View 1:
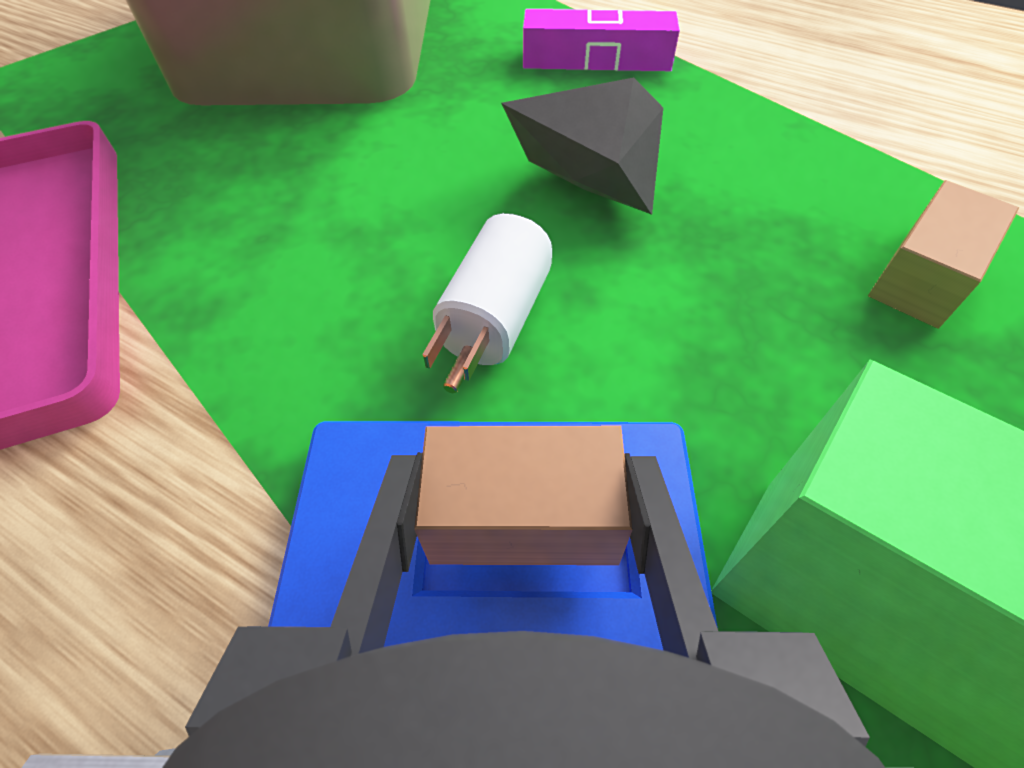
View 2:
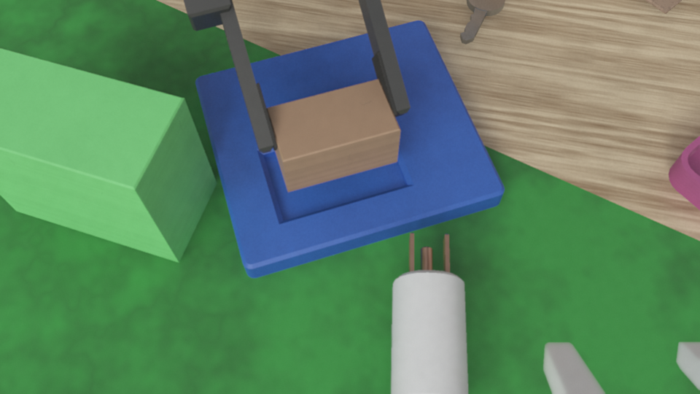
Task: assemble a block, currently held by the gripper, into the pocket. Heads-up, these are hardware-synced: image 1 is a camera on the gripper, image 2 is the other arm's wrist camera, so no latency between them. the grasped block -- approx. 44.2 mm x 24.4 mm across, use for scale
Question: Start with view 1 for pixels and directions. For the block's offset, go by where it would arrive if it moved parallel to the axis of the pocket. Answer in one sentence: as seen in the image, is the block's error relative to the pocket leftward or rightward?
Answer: Its error is leftward.
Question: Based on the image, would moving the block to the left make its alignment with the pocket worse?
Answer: Yes
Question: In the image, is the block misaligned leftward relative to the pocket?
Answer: Yes
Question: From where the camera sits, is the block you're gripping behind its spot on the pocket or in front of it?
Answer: In front
